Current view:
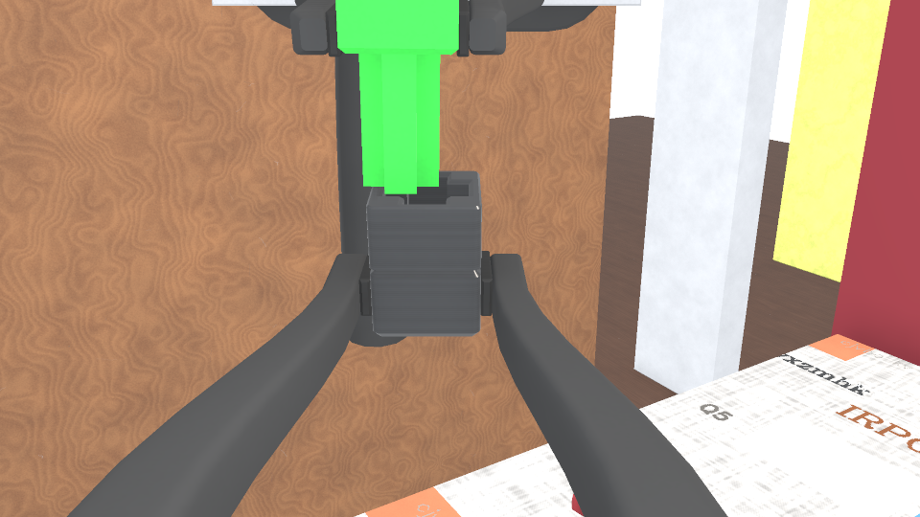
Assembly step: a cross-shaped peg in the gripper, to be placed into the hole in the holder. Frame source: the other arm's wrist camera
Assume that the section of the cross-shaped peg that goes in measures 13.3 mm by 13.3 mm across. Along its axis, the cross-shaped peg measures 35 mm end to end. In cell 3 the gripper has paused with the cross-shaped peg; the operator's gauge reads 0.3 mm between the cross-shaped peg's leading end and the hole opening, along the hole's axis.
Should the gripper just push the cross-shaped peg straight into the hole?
No. Turn the cross-shaped peg 3° clockwise, as seen from its back end. Move the cross-shaped peg 4 mm right and 3 mm toward the camera. Then slide it straight in.
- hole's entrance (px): (425, 187)
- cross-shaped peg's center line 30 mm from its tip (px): (399, 6)
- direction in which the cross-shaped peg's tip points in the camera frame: [-0.02, 0.91, 0.41]
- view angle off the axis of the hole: 70°
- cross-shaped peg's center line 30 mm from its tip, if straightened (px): (395, 6)
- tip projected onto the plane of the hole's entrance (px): (401, 183)
